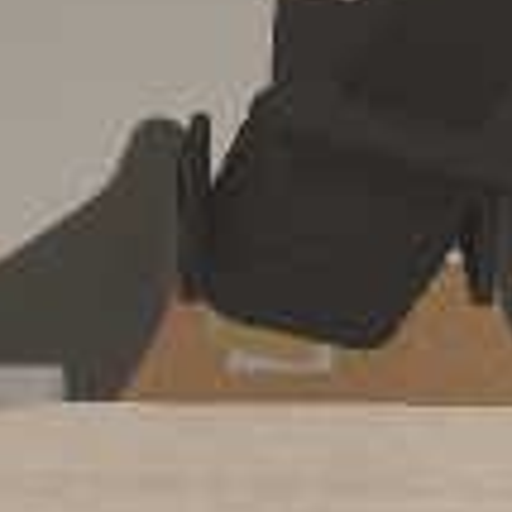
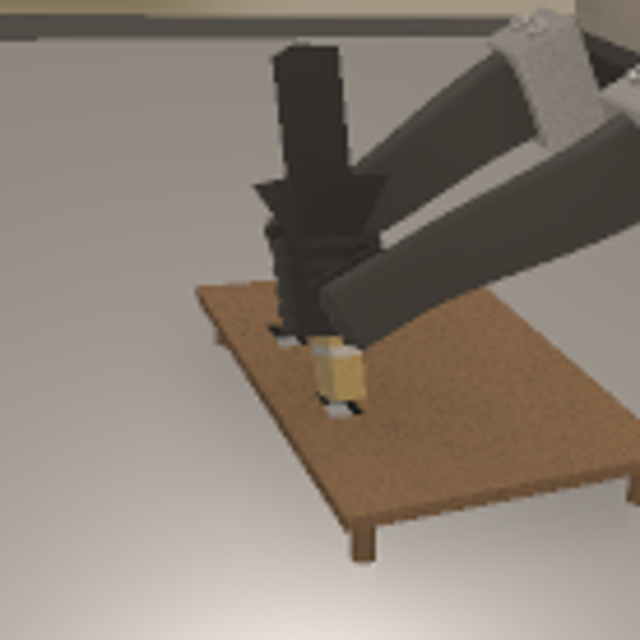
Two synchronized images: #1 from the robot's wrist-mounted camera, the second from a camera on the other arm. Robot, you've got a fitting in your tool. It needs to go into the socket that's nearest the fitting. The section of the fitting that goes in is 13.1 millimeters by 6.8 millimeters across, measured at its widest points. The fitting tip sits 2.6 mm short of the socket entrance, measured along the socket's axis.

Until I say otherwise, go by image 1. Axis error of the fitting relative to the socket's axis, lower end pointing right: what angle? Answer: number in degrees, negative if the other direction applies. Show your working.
Lower end at [258, 333]
50 mm back along its center line: [421, 60]
If it were straight, that would be at [250, 29]
The difference has a component of 170.5 px right
At about 10.04 px/mm, that's 170.5 / 10.04 = 17.0 mm
Its back end leans asin(17.0 / 50) = 20° that way, so its lower end points left
Answer: -20
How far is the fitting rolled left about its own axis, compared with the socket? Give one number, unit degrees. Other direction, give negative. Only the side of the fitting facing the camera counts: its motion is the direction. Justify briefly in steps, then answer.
Across its lower end, its midline runs from [210, 323] to [305, 344]
Matched to the socket, that would run from [210, 323] to [305, 344]
So it's rolled about 0°
Answer: 0
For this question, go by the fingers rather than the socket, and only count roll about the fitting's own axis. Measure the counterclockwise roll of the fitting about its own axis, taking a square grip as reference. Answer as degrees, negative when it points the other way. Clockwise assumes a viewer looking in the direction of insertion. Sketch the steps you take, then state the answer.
Across its lower end, its midline runs from [210, 323] to [305, 344]
Square in the fingers, that would run from [210, 323] to [305, 344]
So it's rolled about 0°
Answer: 0
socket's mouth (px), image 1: [278, 346]
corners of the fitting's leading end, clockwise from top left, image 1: [212, 301], [306, 323], [305, 366], [208, 345]
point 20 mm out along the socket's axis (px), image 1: [277, 243]
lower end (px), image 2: [341, 396]
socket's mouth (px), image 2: [338, 402]
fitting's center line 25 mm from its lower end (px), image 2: [329, 282]
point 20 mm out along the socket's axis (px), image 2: [337, 319]
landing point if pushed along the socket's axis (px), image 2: [341, 407]
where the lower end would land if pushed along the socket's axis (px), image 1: [259, 346]
